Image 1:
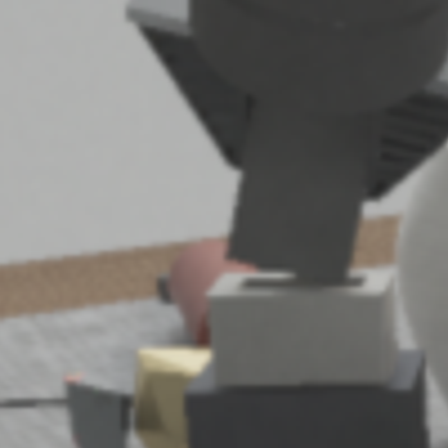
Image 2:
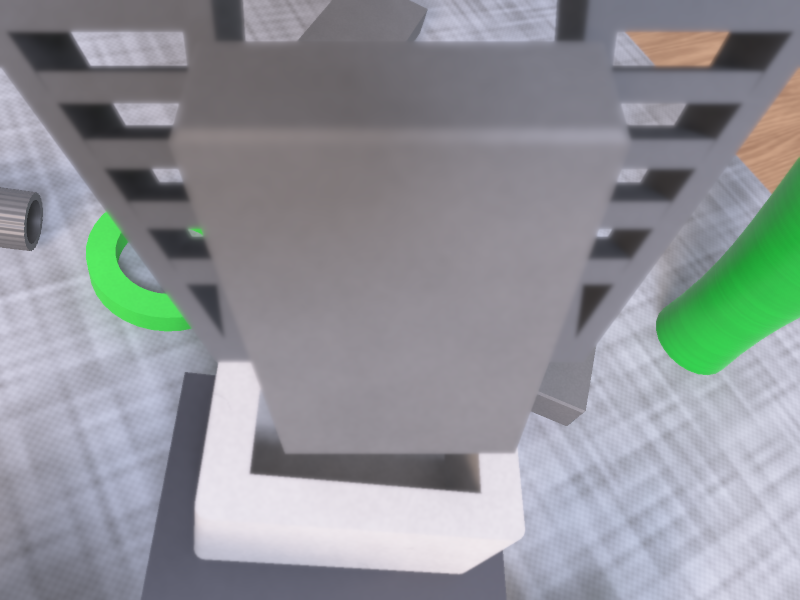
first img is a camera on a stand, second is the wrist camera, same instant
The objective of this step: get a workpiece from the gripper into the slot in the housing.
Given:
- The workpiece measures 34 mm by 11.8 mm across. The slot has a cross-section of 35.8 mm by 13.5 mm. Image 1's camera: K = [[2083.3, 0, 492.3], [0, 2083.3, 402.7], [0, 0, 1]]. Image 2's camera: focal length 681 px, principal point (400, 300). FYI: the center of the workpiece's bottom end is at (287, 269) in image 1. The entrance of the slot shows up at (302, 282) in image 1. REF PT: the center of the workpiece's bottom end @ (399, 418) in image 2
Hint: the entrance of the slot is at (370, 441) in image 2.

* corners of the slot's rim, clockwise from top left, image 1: (243, 278), (368, 275), (362, 287), (234, 289)
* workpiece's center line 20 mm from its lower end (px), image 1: (300, 201)
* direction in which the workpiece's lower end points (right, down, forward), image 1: [-0.22, 0.92, 0.32]
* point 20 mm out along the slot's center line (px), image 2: (403, 388)
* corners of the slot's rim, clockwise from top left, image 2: (259, 389), (476, 413), (481, 493), (249, 474)
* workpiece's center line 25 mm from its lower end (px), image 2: (399, 334)
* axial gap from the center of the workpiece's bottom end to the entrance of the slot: 4 mm
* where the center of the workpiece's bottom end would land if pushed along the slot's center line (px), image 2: (393, 429)
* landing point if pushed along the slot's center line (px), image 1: (288, 284)
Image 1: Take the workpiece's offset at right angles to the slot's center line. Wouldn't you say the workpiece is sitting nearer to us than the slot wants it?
Yes
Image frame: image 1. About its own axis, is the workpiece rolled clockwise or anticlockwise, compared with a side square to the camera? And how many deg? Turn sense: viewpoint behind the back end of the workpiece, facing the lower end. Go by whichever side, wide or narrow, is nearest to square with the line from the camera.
6° clockwise
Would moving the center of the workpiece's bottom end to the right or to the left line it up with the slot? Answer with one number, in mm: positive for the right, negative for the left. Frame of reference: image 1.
4
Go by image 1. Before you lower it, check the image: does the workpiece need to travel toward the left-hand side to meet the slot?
No
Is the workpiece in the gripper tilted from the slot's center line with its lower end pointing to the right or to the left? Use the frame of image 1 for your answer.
left
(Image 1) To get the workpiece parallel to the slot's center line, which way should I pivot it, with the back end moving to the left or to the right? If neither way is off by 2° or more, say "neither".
left
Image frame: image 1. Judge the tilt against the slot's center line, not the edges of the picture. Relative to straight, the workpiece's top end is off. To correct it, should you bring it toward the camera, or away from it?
away
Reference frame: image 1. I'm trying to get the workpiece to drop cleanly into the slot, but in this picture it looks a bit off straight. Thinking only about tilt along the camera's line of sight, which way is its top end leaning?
Toward the camera
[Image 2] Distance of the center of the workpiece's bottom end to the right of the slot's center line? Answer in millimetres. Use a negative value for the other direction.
4
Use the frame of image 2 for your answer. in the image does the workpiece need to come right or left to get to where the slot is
left
